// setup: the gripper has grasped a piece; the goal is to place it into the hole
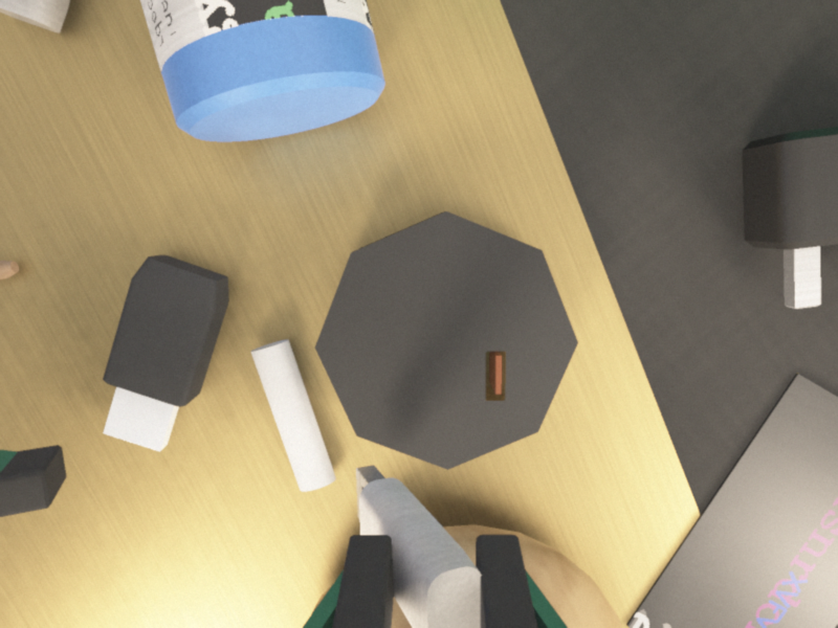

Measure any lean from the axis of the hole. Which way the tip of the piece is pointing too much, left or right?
It points too much to the left.

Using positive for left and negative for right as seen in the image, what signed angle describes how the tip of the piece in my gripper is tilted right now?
20°

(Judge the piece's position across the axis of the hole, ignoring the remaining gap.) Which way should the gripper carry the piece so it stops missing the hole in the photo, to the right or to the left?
It should carry it to the right.

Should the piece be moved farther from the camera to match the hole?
No

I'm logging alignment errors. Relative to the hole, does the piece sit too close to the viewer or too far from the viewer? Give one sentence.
It sits too far from the viewer.
